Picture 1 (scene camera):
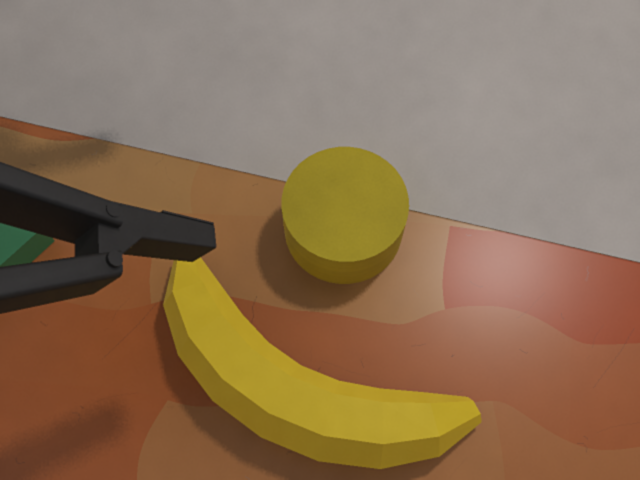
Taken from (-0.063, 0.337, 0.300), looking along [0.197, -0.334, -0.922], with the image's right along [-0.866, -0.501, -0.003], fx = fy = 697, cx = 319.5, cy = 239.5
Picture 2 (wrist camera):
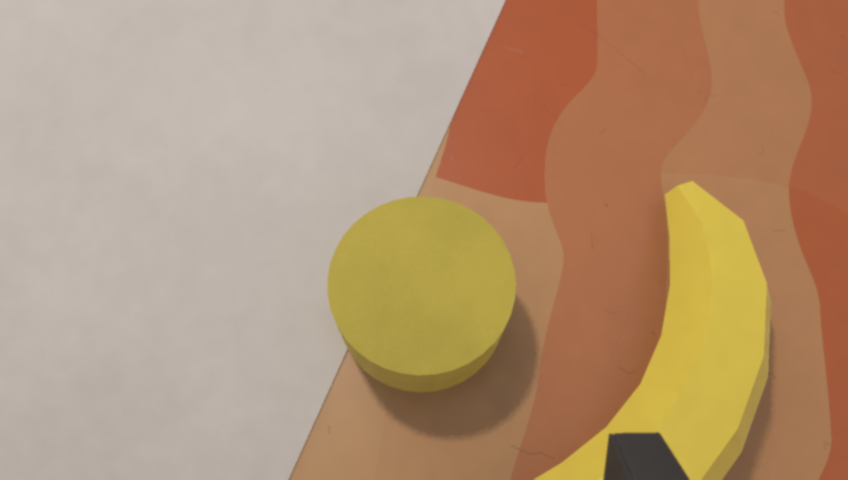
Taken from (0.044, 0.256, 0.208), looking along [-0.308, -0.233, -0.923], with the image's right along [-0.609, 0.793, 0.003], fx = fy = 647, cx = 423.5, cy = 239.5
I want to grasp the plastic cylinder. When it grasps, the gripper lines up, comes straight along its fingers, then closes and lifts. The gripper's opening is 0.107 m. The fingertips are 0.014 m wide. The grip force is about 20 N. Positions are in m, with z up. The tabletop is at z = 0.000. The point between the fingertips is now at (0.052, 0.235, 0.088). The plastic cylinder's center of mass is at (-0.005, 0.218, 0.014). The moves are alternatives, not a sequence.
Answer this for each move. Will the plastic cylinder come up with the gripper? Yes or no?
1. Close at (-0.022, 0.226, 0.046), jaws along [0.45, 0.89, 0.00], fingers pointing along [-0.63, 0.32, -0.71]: No
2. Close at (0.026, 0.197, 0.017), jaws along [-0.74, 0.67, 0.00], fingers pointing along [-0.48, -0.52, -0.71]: No
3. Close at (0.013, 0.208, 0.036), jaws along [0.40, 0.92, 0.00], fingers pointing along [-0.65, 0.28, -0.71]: No
